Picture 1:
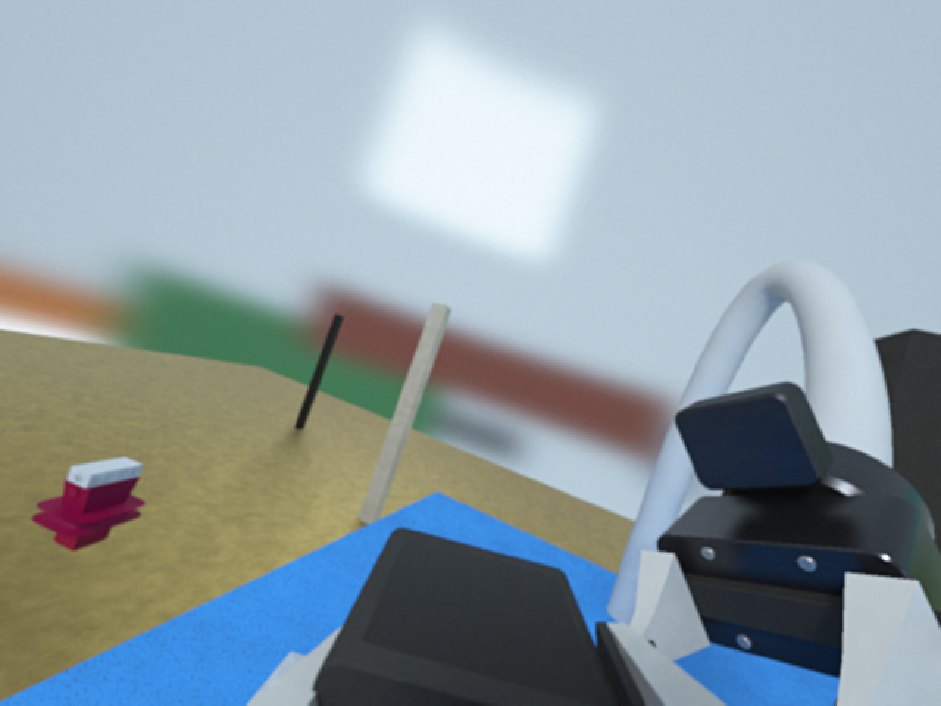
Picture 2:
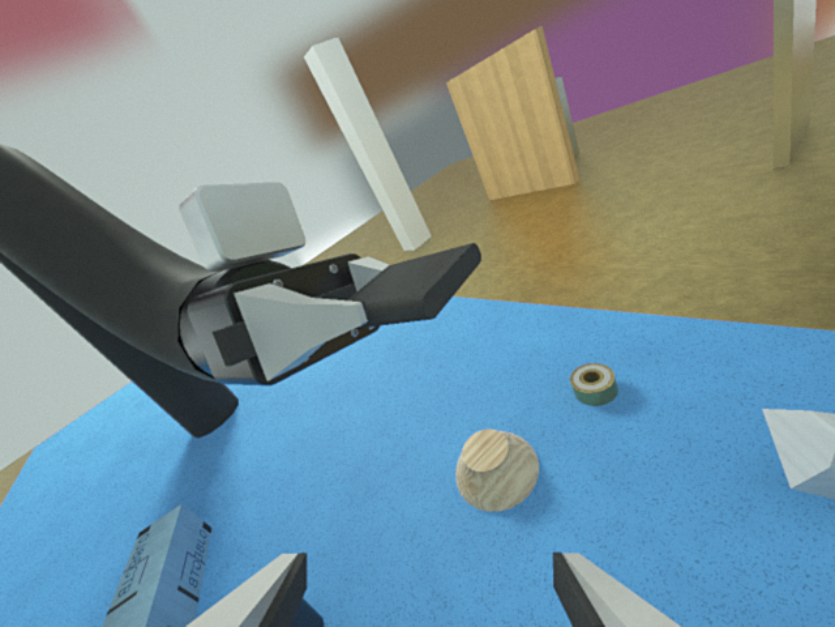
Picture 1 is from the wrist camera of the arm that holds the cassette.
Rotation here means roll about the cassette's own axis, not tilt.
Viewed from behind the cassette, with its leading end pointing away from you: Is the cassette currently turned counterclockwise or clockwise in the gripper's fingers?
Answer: clockwise
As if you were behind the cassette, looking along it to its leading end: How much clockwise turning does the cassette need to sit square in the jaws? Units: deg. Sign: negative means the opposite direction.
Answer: -15.1
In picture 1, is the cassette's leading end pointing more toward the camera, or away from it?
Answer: away
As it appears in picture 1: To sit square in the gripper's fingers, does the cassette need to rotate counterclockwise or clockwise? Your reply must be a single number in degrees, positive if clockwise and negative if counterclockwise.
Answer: -15.1
